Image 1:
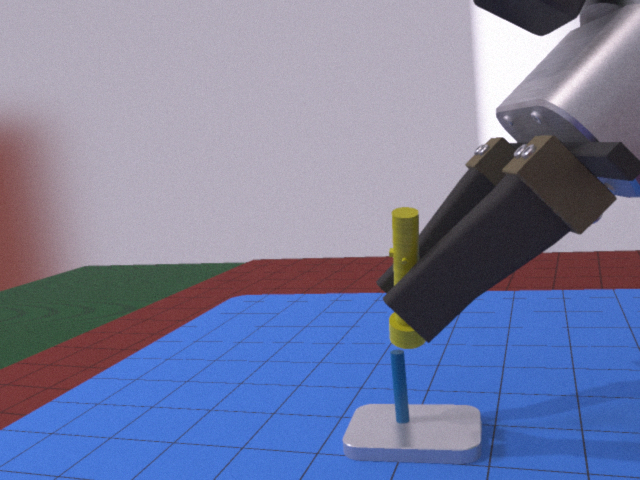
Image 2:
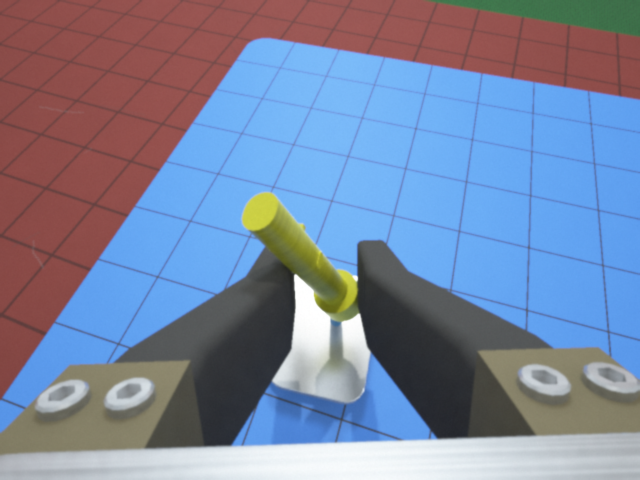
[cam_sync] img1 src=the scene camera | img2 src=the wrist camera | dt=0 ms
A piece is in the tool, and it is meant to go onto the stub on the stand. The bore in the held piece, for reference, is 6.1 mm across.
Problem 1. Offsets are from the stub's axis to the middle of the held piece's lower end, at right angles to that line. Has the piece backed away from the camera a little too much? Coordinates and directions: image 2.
No

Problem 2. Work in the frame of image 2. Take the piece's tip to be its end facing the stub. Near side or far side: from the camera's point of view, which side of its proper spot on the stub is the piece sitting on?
Near side

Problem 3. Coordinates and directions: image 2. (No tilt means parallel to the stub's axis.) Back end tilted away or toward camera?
toward

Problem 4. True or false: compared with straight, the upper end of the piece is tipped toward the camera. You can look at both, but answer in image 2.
True

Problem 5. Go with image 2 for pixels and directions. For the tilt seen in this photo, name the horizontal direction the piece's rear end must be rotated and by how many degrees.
Right, 20.3°
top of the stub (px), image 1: (397, 351)
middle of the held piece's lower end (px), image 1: (408, 337)
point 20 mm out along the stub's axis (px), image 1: (393, 304)
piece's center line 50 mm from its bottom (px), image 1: (405, 230)
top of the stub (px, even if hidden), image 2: (337, 292)
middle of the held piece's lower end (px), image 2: (343, 300)
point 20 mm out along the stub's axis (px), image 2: (338, 266)
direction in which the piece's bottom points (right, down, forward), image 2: [0.37, 0.47, 0.80]
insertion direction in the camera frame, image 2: [0.02, 0.52, 0.86]
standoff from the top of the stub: 5 mm
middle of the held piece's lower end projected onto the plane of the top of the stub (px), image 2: (343, 305)
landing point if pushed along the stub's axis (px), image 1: (409, 349)
